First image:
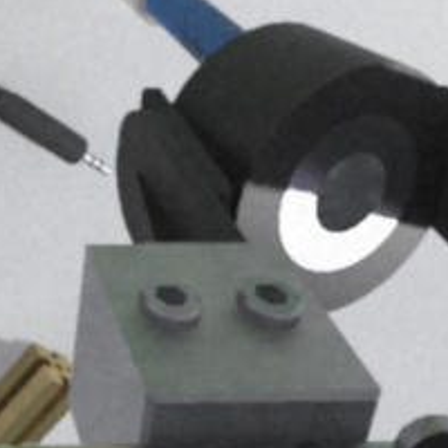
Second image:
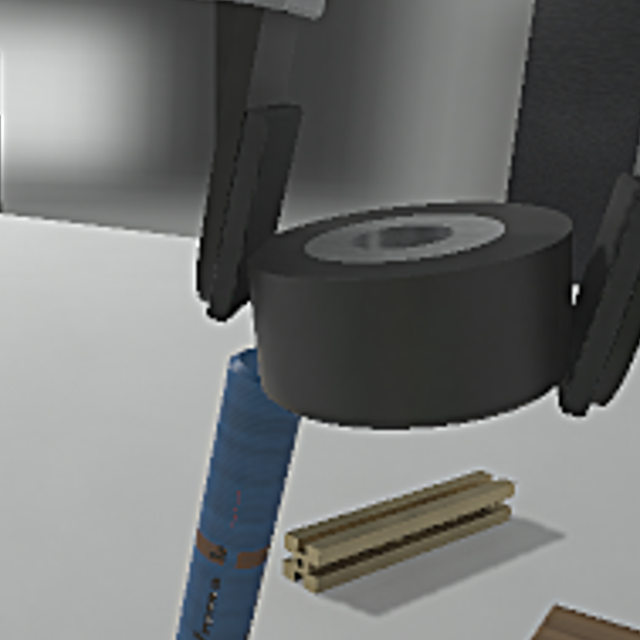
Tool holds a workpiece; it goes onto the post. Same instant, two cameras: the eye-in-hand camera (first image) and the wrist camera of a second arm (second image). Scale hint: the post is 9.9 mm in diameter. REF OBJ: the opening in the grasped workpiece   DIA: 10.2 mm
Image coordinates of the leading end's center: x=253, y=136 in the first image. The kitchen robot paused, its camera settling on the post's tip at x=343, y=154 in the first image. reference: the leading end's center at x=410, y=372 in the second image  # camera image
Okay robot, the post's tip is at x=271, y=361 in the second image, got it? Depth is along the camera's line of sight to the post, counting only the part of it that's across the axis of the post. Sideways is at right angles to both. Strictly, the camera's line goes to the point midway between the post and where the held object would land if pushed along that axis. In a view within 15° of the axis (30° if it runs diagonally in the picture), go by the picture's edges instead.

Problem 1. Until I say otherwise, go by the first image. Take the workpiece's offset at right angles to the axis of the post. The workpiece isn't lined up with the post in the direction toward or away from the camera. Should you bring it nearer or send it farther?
Farther
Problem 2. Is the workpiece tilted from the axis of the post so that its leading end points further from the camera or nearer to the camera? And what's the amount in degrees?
nearer, 13.4°
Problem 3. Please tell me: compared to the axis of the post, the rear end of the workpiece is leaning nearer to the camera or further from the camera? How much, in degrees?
further, 13.4°
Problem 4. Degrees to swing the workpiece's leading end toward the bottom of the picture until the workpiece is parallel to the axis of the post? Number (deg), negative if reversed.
-12.1
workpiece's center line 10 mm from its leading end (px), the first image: x=317, y=174
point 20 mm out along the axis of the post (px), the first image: x=441, y=241
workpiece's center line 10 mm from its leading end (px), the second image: x=404, y=280
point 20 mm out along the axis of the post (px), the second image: x=307, y=196
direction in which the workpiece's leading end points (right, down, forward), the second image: [0.15, 0.92, 0.36]
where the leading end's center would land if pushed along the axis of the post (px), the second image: x=396, y=418
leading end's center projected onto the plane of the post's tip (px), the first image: x=234, y=116
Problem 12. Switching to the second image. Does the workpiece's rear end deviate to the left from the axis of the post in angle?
yes
